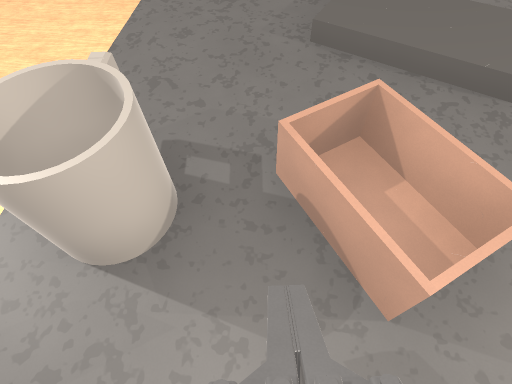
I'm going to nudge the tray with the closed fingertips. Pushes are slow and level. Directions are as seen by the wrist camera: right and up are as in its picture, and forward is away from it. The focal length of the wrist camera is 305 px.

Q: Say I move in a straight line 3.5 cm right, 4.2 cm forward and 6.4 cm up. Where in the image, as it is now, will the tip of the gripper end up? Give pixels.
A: (343, 156)

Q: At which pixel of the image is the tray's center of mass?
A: (380, 193)

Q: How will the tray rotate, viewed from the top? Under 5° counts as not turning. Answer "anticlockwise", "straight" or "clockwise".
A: clockwise

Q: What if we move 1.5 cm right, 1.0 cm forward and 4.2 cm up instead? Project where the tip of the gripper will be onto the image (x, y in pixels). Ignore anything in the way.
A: (318, 198)

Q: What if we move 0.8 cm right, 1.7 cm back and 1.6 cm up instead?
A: (314, 276)

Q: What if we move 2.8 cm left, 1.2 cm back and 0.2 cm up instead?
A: (214, 310)

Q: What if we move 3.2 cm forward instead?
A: (279, 280)
